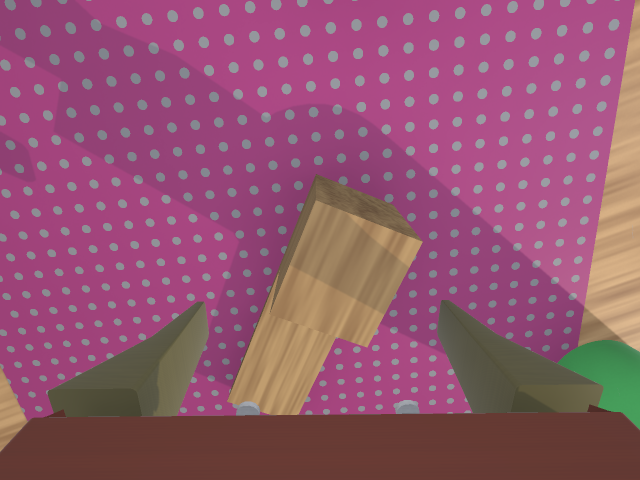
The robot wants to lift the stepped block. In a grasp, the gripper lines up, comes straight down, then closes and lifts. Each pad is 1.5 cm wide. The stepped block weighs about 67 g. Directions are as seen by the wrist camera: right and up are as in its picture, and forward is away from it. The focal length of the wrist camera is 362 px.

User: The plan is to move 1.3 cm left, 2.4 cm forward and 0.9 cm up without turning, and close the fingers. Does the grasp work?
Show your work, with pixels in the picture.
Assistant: Open fingertips: [193, 286] and [390, 284]
Their height above the table: 1.7 cm
Way in: clear.
The fingers overlap it by 3.2 cm from their tips.
Width at the pads: 4.0 cm
Once gripped, the pads press on it about 10° from head-on.
Weight: about 67 g
Center of mass: [322, 283], 0.4 cm horizontally from the middle of where it's gripped
The pads can hold that.
Answer: Yes.

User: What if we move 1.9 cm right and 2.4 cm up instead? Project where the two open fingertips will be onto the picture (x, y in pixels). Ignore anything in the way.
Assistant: [259, 252] and [491, 251]

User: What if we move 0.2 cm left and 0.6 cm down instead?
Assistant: [202, 334] and [433, 332]

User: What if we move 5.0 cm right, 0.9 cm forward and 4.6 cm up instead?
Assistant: [340, 197] and [557, 196]

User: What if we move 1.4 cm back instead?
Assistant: [194, 327] and [452, 325]

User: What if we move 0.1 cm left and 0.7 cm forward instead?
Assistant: [209, 314] and [430, 313]

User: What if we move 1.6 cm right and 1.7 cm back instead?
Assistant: [238, 329] and [503, 327]
